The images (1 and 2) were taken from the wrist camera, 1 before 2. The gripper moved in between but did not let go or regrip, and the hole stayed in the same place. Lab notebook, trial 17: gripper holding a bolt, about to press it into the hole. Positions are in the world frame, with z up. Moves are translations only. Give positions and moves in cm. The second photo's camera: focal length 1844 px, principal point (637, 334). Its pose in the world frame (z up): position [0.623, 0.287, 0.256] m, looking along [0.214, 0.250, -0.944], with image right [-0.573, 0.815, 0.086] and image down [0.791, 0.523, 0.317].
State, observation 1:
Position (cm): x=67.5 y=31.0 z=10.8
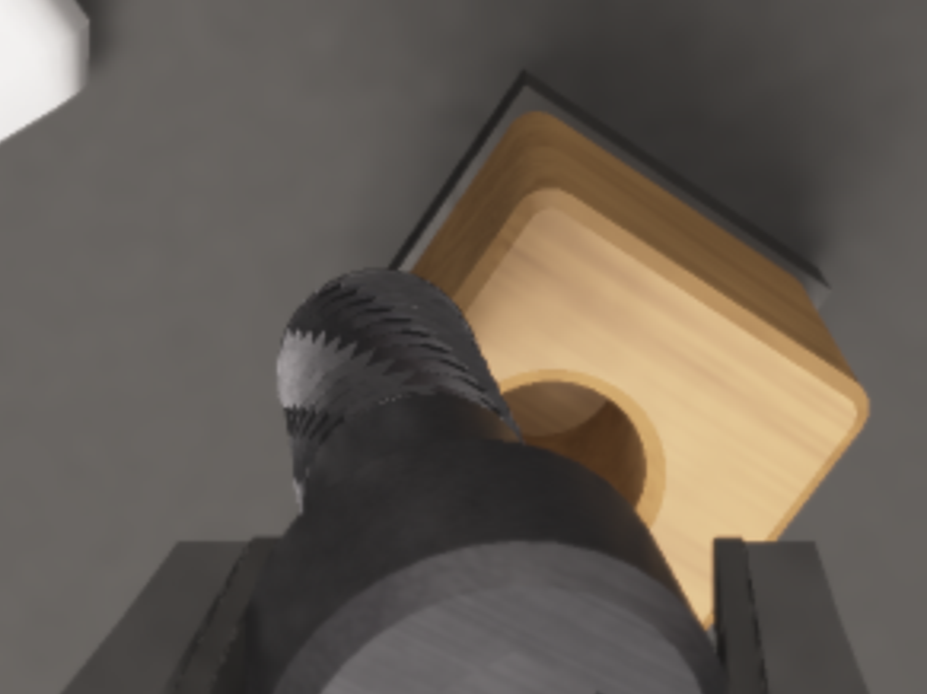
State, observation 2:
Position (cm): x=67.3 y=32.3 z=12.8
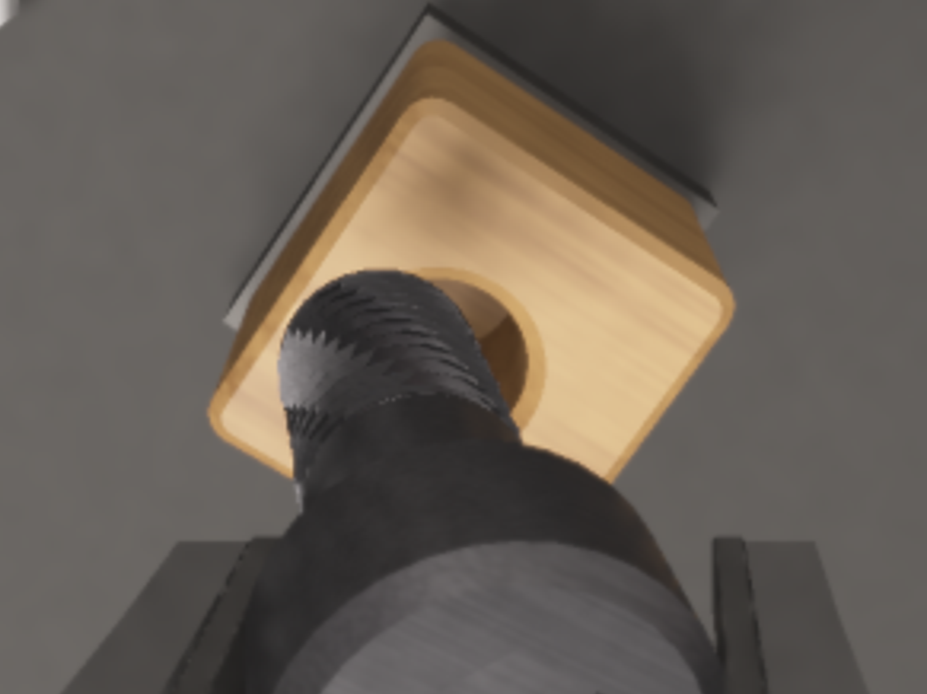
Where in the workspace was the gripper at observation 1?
x=67.5 y=31.0 z=10.8
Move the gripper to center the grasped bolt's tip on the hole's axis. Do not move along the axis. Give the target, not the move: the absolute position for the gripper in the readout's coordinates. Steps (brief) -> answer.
Now at x=67.3 y=32.3 z=12.8
Move by x=0.7 y=1.1 z=0.0
x: 67.3 + 0.7 = 68.0
y: 32.3 + 1.1 = 33.4
z: 12.8 + 0.0 = 12.8
So: x=68.0 y=33.4 z=12.8
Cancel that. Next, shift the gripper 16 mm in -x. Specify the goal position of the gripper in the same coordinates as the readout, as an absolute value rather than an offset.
x=65.7 y=32.3 z=12.8
